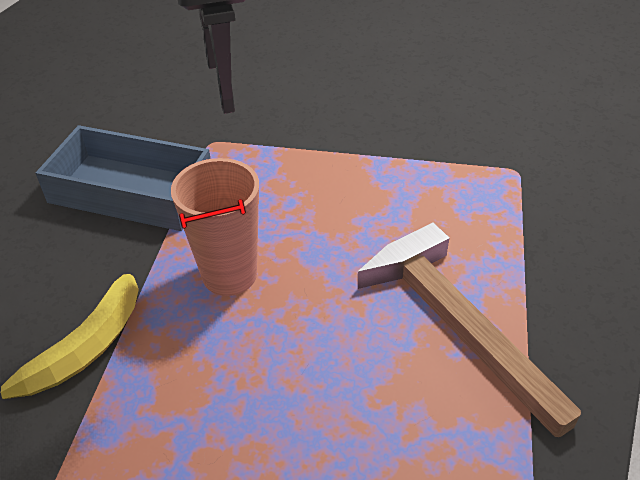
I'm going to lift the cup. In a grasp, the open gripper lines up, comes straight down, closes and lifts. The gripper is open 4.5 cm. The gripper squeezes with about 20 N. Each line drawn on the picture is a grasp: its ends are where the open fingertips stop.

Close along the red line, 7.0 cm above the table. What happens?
A finger hits the cup on the way in.
